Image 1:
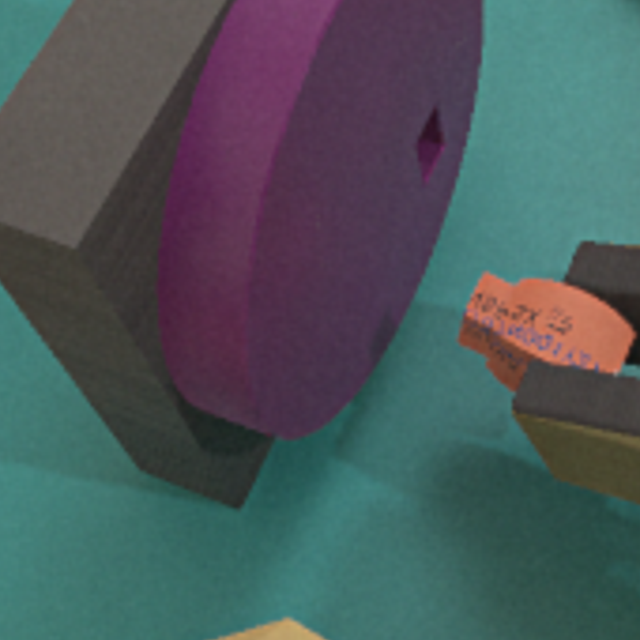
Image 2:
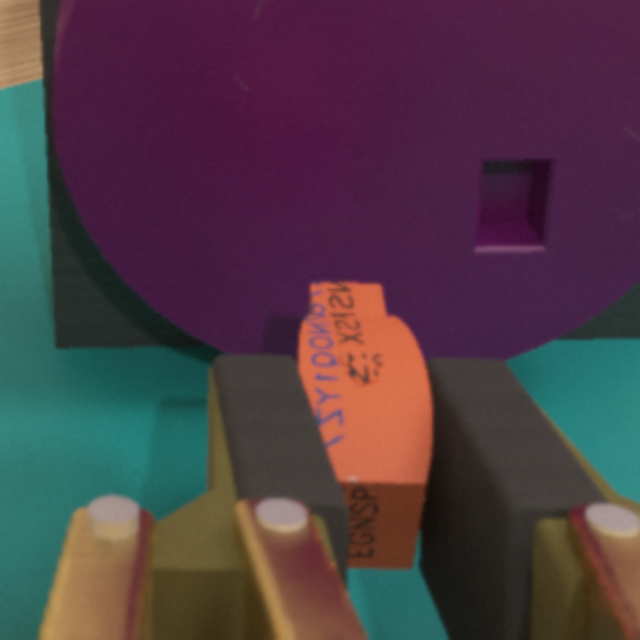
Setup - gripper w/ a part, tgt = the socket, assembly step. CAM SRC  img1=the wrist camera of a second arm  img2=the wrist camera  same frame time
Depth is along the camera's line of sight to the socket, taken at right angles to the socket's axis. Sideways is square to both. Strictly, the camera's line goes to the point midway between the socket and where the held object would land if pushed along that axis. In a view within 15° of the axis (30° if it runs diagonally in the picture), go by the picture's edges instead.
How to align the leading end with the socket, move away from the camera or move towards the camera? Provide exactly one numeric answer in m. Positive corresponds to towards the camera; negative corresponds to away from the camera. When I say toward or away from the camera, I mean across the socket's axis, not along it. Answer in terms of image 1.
-0.010
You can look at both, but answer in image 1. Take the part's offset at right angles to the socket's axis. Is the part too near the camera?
Yes
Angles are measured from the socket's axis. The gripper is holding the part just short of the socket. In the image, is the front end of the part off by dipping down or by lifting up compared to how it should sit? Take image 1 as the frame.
up
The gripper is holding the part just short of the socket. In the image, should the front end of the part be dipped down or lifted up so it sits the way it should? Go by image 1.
down
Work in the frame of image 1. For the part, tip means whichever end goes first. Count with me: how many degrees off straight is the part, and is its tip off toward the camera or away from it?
8 degrees, toward the camera.
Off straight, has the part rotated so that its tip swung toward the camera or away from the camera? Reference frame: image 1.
Toward the camera
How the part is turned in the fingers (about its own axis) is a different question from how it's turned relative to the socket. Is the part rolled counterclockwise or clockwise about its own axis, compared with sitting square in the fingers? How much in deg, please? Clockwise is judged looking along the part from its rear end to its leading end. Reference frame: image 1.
3° counterclockwise
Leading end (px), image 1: (470, 307)
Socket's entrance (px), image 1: (430, 144)
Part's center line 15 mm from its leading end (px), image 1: (545, 343)
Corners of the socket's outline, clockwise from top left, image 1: (436, 103), (444, 145), (425, 185), (416, 144)
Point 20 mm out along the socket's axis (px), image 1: (527, 173)
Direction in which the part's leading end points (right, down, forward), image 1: [-0.90, -0.40, 0.18]
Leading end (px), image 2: (341, 318)
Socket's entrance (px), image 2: (514, 206)
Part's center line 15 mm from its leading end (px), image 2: (355, 419)
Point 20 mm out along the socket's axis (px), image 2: (559, 297)
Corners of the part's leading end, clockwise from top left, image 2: (311, 282), (378, 284), (370, 352), (306, 351)
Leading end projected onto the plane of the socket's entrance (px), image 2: (319, 227)
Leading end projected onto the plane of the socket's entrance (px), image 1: (373, 275)
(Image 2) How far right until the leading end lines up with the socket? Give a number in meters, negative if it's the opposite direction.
0.028
